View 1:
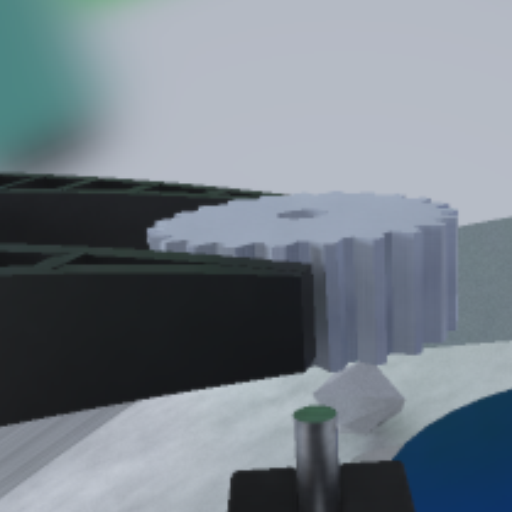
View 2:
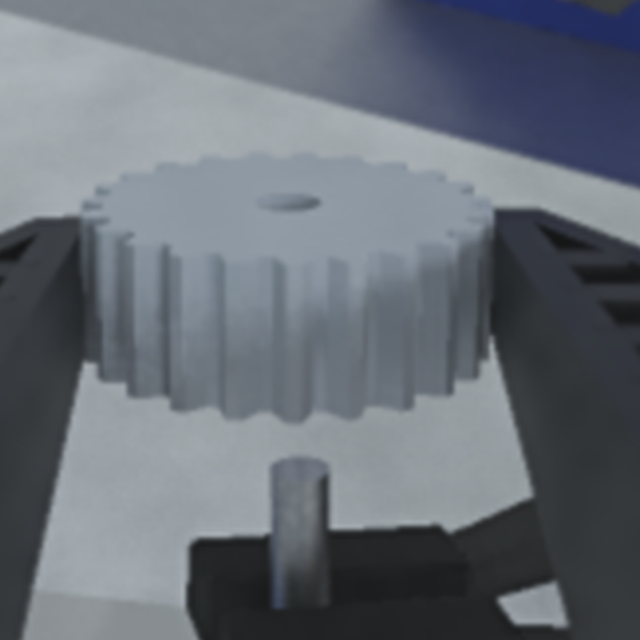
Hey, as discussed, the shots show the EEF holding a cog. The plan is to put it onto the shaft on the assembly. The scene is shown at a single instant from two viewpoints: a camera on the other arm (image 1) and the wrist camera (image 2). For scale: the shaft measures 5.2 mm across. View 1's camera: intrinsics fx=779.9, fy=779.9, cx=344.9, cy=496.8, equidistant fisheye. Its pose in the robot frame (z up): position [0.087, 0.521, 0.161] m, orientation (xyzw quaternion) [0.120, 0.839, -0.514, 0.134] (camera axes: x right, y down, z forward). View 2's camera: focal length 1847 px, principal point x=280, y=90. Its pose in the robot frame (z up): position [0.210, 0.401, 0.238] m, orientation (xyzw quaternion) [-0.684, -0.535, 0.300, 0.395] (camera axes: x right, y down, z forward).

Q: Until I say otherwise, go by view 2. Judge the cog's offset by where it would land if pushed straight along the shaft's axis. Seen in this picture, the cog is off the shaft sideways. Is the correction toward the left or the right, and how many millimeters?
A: Toward the right, 1.1 mm
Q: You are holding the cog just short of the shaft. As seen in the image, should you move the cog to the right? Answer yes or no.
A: Yes
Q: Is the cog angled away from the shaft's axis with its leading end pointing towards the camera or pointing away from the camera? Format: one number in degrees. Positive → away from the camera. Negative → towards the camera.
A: 0.3
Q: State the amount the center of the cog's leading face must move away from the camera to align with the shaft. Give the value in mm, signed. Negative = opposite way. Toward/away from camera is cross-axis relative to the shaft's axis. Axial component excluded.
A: 0.4
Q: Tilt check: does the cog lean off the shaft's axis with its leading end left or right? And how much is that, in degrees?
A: left, 0.8°
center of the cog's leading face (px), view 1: x=308, y=320
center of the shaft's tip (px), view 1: x=314, y=413
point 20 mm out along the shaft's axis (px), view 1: x=306, y=247
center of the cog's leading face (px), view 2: x=286, y=345
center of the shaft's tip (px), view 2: x=299, y=468
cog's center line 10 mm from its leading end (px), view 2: x=286, y=230
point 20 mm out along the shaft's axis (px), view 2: x=298, y=242
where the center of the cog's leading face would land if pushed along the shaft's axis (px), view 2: x=287, y=470
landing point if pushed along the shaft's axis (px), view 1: x=313, y=410
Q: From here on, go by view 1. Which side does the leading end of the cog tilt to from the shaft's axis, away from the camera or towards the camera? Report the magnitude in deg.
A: away, 0.7°
